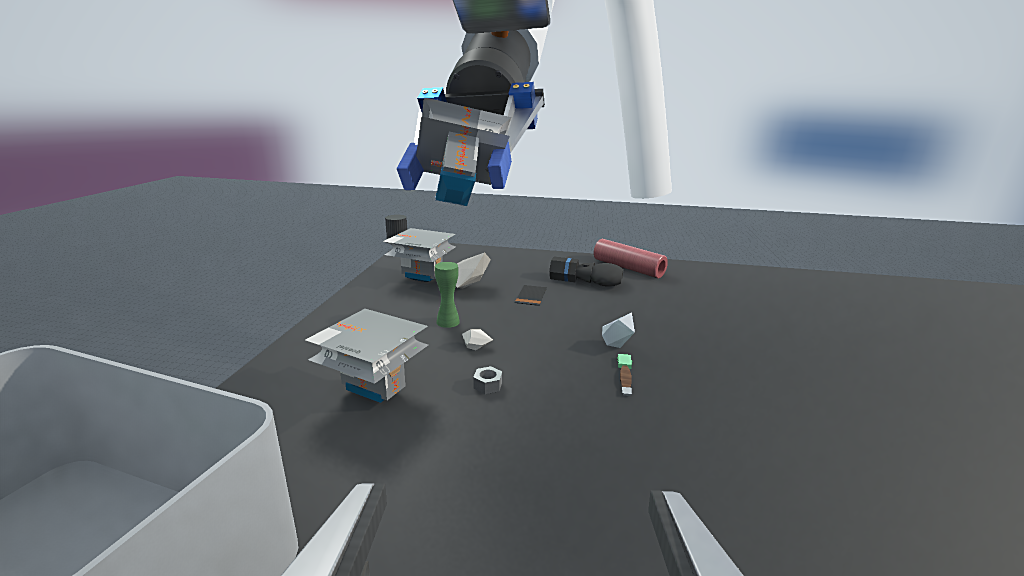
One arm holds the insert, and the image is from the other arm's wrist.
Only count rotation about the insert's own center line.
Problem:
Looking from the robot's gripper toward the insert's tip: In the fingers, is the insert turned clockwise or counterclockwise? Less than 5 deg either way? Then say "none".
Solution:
Counterclockwise
